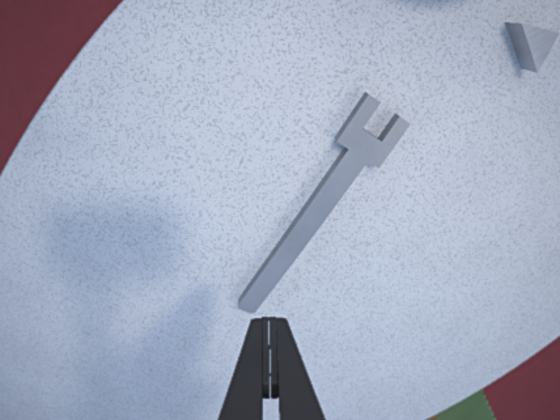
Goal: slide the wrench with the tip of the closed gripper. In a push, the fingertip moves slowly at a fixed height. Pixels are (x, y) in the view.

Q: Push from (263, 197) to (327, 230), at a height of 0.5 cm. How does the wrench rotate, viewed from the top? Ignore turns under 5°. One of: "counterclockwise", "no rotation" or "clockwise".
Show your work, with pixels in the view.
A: In the view, it goes mostly right.
The center of mass is at (315, 211).
The push's line passes below the center of mass.
Pushing right, below the center of mass, turns it counterclockwise.
Answer: counterclockwise
